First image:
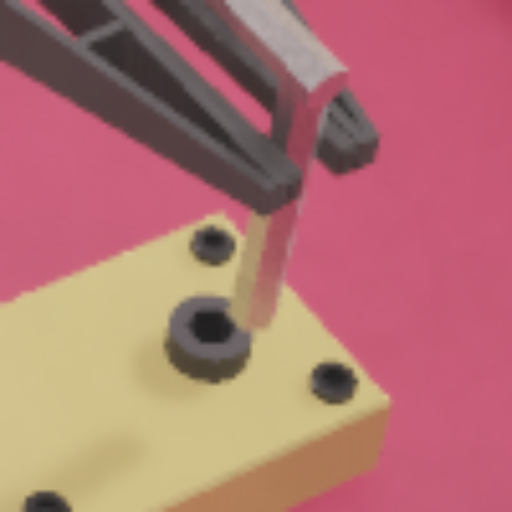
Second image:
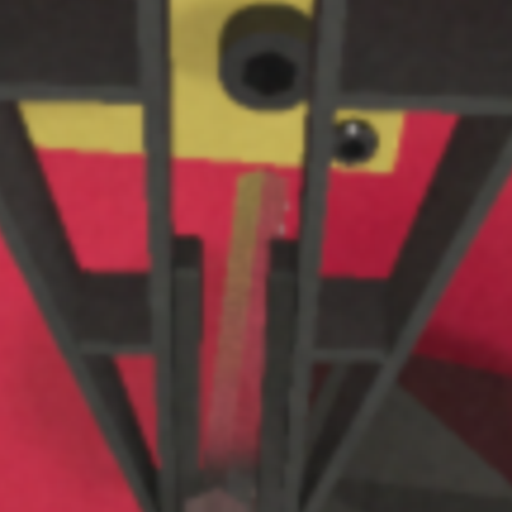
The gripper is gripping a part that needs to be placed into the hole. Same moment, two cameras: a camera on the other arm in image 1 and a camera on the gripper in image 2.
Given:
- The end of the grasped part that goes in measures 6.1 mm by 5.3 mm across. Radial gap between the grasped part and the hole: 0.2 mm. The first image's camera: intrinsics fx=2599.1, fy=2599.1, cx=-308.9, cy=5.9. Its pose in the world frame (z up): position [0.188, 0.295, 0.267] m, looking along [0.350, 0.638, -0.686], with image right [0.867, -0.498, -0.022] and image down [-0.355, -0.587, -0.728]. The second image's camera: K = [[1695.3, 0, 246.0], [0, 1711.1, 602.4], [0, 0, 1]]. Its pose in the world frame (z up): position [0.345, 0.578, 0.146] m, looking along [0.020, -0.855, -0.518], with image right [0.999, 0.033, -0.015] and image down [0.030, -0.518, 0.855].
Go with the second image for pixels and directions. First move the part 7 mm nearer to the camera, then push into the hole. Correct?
Not yet. Tilt the part's tail end 5 degrees to the right and 6 degrees nearer to the camera, pivoting on its tip. Turn it 3 degrees clockwise, as seen from its tail end. Then make that move, and slide it straight in.
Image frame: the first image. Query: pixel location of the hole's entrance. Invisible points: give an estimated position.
[211, 326]
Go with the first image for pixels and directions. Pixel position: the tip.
[251, 314]
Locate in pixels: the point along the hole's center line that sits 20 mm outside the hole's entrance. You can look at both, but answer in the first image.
[229, 223]
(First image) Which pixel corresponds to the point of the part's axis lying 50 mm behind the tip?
[310, 70]
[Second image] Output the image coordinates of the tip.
[263, 184]
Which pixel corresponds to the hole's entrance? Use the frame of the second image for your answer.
[269, 73]
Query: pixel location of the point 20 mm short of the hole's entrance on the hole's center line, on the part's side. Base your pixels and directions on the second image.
[267, 213]
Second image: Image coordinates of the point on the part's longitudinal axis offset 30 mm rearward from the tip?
[235, 426]
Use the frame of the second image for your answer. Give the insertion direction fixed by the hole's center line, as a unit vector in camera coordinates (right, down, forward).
[0.01, -0.86, 0.52]
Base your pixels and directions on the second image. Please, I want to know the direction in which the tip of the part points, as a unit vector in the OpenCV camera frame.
[0.10, -0.90, 0.43]
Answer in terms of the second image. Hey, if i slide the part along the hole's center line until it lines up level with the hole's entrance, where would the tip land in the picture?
[264, 121]
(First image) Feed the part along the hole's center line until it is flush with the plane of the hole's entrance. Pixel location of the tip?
[242, 362]
